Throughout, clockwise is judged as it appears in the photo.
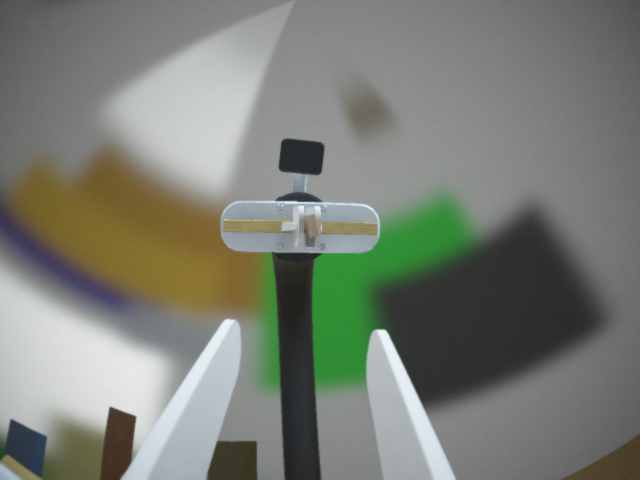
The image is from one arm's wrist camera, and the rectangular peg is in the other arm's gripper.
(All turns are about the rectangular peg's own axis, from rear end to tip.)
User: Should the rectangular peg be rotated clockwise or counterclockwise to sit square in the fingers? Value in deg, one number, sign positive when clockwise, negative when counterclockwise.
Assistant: 13.3
